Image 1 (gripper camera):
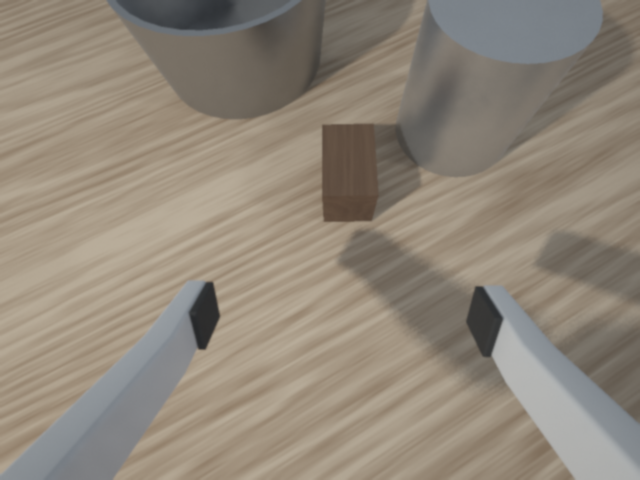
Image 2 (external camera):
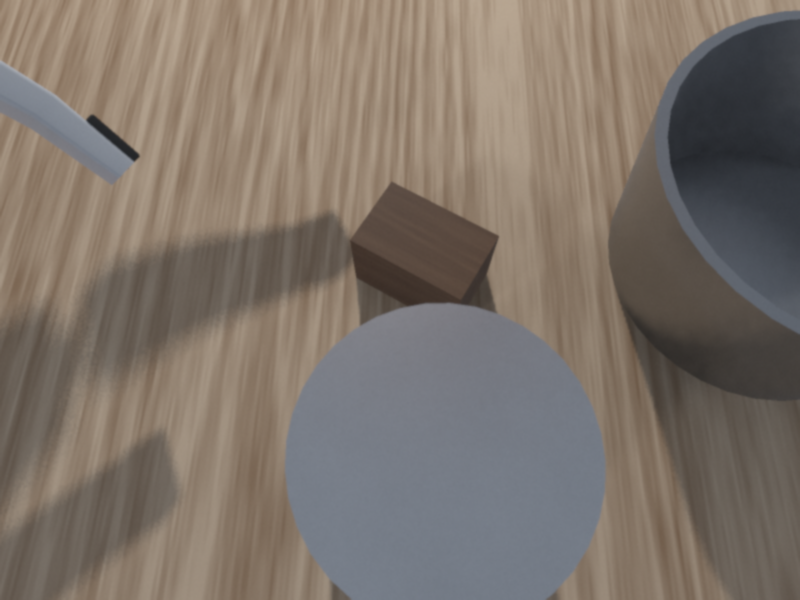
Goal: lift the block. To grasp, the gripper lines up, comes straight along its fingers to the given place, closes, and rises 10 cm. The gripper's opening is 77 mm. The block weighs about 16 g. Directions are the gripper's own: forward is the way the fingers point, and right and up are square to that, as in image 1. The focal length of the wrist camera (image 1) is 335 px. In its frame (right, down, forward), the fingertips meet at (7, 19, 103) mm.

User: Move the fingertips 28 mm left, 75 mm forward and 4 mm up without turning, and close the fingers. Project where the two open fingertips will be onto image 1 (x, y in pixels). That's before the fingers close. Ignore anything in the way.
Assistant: (208, 197) and (361, 198)

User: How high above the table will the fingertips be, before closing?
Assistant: 11 mm

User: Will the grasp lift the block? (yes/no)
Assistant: no
